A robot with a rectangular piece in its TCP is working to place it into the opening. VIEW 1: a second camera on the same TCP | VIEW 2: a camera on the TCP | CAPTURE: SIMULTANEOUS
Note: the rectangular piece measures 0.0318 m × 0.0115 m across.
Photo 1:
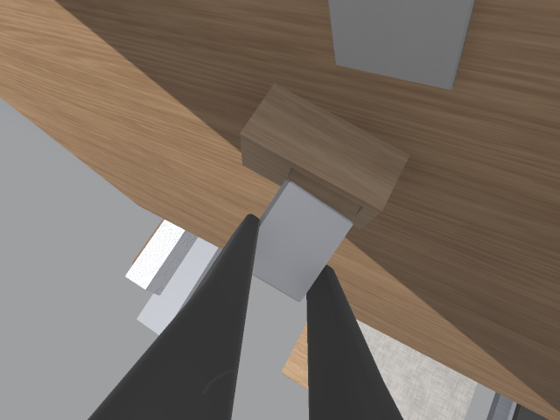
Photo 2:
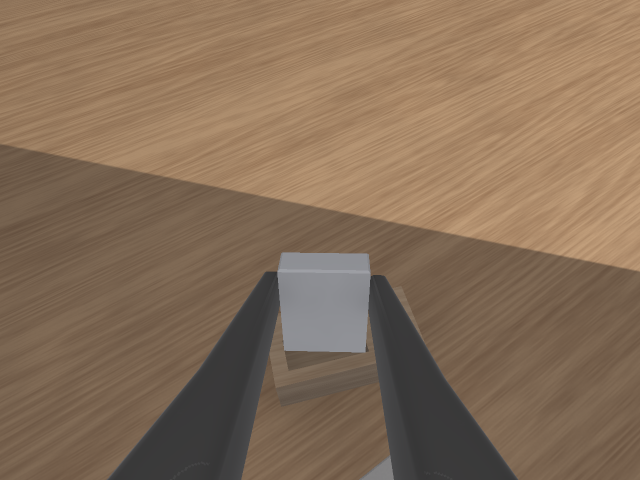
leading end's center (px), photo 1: (319, 200)
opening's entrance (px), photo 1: (323, 192)
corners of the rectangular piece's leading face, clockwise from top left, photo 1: (287, 179), (291, 181), (352, 221), (344, 217)
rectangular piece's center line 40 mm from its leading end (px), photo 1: (267, 279)
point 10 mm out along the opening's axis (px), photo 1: (312, 212)
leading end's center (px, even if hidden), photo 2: (325, 341)
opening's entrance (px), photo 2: (325, 345)
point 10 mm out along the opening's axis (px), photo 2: (325, 336)
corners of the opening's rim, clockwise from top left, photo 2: (282, 340), (359, 322), (369, 351), (288, 370)
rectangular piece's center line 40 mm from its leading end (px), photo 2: (324, 261)
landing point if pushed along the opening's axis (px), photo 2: (325, 345)
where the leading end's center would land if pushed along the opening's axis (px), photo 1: (323, 192)
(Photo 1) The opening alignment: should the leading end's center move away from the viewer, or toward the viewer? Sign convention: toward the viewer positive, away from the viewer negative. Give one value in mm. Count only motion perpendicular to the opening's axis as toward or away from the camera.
0.1
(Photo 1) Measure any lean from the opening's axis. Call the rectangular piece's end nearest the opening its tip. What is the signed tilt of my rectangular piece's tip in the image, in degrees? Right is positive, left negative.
4.4°
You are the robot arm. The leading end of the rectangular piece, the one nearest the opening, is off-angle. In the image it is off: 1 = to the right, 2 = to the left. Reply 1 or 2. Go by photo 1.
1
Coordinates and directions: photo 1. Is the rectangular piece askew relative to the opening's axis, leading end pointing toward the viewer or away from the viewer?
toward
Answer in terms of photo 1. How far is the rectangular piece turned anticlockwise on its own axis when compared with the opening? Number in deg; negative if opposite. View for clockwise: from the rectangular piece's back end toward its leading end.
-16.0
